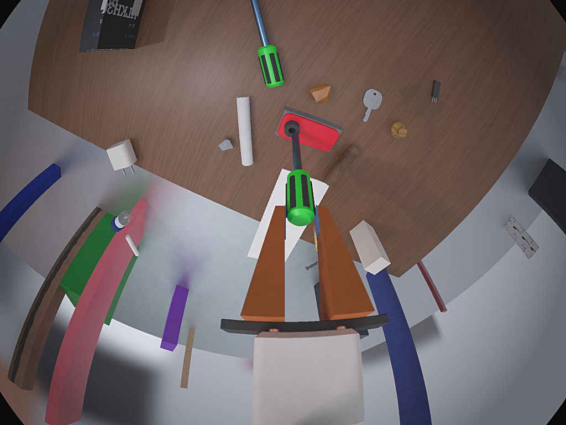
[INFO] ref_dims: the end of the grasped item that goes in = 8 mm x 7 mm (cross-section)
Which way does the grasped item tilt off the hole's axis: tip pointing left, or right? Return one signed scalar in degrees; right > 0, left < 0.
-2
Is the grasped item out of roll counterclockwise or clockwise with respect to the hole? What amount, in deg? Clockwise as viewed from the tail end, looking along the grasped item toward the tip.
Unclear from this view: somewhere between 13° counterclockwise and 54° counterclockwise. A closer look or another angle would help.
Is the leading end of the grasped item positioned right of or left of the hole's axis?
right
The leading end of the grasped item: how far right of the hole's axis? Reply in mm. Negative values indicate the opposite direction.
3.7
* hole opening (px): [292, 131]
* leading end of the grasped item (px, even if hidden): [295, 135]
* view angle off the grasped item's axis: 30°
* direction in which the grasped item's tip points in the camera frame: [0.00, -0.76, 0.64]
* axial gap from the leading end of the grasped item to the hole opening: 8.2 mm
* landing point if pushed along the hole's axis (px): [295, 131]
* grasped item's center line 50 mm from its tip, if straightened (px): [295, 162]
